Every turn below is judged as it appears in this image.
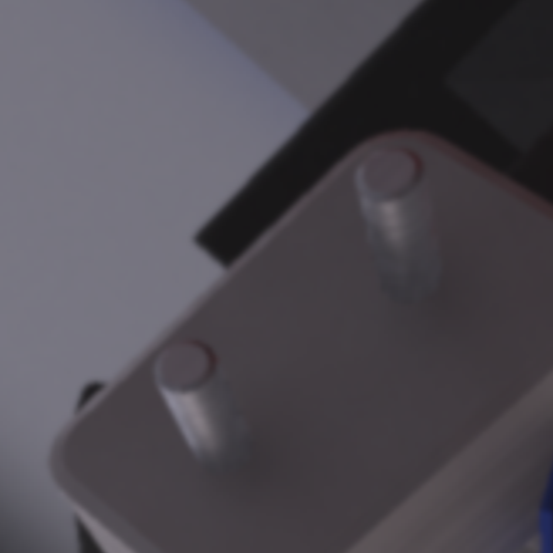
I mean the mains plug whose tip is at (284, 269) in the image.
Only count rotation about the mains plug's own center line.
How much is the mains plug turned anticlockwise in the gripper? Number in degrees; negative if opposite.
-30
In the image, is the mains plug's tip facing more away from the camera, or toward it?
toward
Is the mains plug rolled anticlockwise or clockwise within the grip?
clockwise
